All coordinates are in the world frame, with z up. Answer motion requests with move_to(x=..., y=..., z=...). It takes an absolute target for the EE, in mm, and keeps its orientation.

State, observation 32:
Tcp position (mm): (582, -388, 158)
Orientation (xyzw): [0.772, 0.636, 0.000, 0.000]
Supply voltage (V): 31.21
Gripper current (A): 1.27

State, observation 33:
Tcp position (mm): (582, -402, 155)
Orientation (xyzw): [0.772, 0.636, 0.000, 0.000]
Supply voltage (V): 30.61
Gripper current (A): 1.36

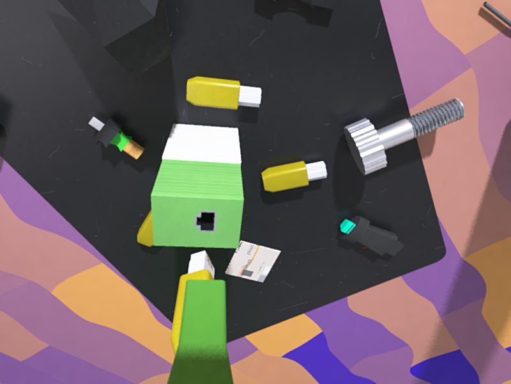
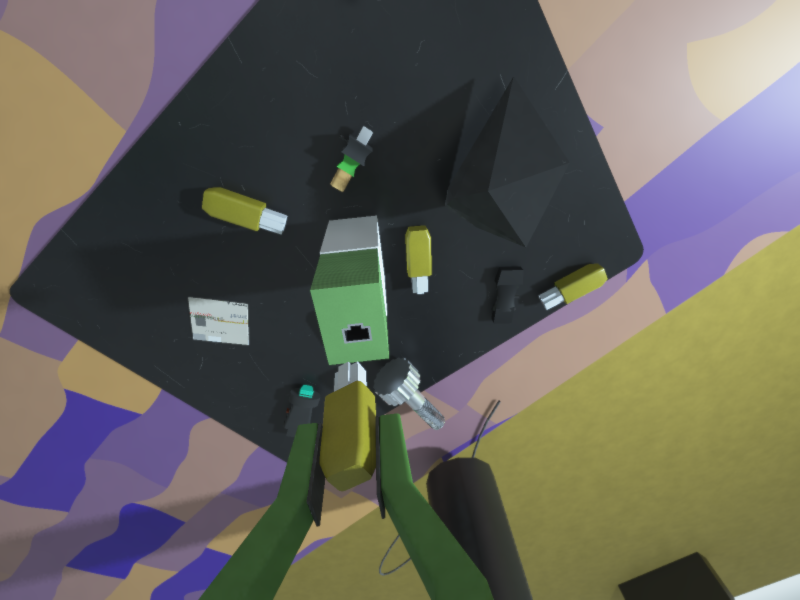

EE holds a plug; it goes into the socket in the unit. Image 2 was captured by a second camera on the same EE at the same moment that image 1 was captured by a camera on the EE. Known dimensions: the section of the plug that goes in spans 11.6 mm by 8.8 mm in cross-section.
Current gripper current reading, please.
1.36 A
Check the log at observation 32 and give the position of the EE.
(582, -388, 158)
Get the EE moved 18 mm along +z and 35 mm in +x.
move_to(x=617, y=-402, z=173)
